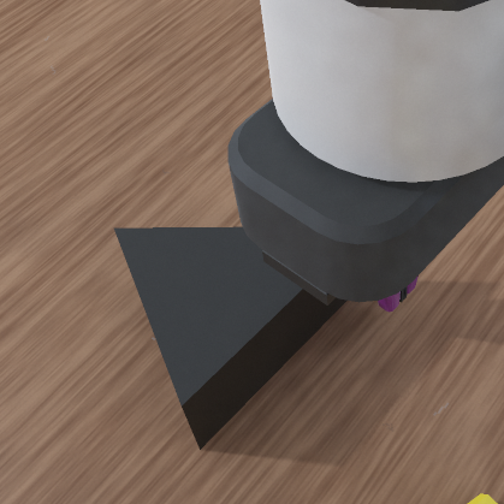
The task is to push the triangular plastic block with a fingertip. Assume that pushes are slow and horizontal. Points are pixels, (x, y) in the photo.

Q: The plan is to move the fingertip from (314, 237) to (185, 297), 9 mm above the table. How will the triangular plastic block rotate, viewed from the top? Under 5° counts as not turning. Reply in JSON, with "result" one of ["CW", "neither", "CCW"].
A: {"result": "CCW"}
